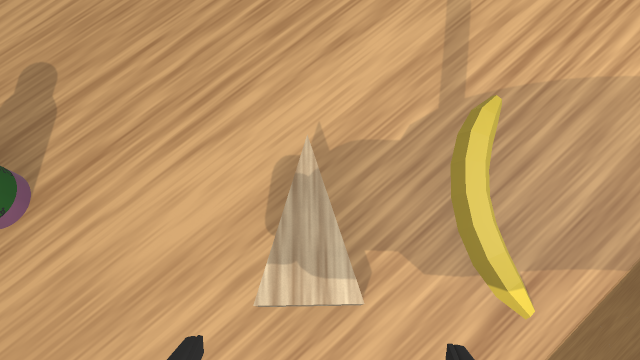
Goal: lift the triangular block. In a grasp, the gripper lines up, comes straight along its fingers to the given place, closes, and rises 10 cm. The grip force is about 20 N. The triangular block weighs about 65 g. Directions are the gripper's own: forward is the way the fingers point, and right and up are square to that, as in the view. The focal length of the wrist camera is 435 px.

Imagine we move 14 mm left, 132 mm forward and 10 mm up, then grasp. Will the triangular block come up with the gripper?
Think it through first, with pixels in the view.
Open fingertips: (236, 204) and (378, 208)
Their height above the table: 10 mm
Way in: clear.
The fingers overlap it by 27 mm from their tips.
Width at the pads: 37 mm
Once gripped, the pads press on it about 20° from head-on.
Weight: about 65 g
Center of mass: (309, 247)
The pads can hold that.
Answer: Yes.

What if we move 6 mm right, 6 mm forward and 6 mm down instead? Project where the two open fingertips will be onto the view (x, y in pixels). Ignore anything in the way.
(222, 347) and (454, 354)

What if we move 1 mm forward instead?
(204, 341) and (445, 349)

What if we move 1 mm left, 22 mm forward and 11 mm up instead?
(213, 291) and (433, 298)

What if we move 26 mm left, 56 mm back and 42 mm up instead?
(29, 346) and (414, 358)
